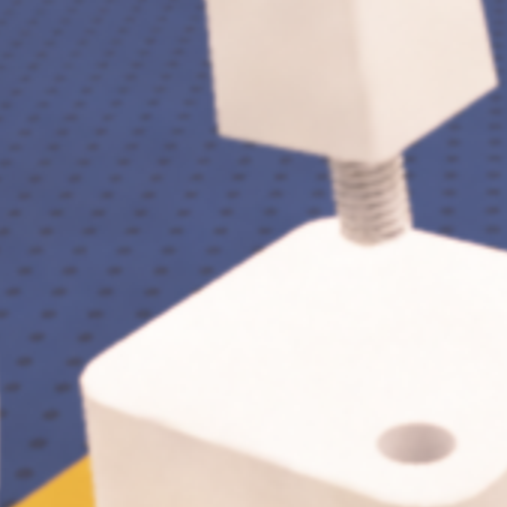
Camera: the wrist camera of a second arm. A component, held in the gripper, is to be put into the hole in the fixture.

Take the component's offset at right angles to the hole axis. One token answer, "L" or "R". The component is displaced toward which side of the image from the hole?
L
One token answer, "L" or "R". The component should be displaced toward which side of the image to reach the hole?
R
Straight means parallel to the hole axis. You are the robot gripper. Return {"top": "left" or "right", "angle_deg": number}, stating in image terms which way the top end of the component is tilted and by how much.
{"top": "left", "angle_deg": 5}
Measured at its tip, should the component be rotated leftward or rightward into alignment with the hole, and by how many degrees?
Leftward, 5°
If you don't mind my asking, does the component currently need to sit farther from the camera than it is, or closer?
closer
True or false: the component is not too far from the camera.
False
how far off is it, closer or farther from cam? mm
farther, 7.9 mm
